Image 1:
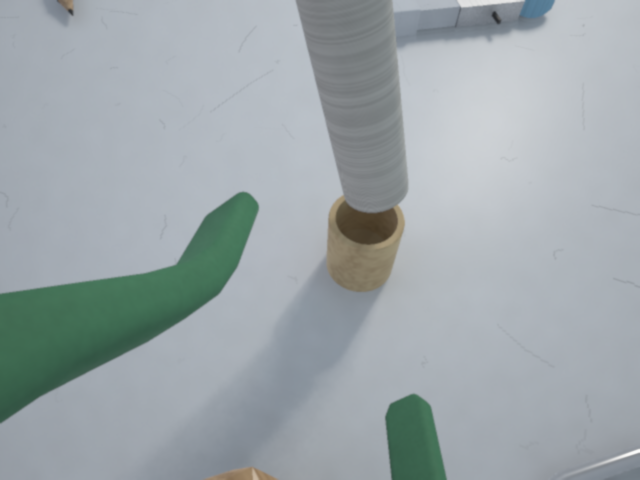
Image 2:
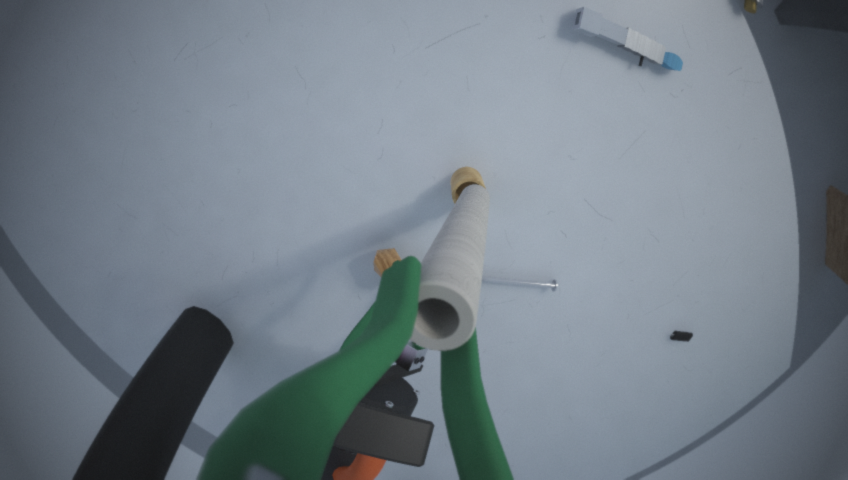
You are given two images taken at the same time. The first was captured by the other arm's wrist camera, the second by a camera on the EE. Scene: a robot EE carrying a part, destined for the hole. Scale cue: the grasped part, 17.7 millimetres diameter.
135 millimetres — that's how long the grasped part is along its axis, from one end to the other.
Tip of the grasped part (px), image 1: (375,188)
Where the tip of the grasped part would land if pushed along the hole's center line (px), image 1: (371,211)
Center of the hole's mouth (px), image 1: (366,218)
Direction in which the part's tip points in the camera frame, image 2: [0.21, -0.31, 0.93]
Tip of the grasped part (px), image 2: (475,199)
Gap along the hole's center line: 10.7 mm

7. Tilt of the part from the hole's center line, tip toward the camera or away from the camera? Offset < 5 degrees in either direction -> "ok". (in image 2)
Away

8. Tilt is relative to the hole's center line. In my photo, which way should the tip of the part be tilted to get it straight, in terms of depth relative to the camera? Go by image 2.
Toward the camera
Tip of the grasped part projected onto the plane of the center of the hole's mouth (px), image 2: (473,192)
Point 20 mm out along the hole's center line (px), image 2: (472,208)
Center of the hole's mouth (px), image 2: (469,195)
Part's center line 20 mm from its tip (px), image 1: (365,128)

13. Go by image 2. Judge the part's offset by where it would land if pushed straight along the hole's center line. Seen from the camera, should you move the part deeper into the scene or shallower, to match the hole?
Deeper

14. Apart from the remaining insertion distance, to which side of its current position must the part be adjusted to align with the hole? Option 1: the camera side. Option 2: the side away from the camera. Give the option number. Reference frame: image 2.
2

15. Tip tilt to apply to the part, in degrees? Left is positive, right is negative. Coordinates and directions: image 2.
+6°

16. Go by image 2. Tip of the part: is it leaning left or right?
Right.
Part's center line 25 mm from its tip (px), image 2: (472,208)

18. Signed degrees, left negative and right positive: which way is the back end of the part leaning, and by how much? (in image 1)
-14°

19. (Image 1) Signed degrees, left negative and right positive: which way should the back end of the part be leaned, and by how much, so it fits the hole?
+14°
